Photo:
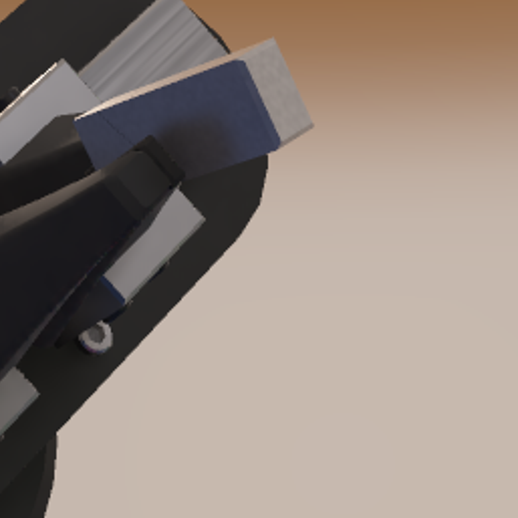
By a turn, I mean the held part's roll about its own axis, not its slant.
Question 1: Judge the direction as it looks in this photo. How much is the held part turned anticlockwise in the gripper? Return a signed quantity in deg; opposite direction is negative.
-12
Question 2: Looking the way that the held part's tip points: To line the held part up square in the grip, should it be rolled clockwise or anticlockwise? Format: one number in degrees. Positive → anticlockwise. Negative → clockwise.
-12
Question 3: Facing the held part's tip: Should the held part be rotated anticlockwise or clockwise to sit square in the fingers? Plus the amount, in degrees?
12° anticlockwise
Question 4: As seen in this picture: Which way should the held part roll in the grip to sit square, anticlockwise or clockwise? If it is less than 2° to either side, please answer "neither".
Anticlockwise
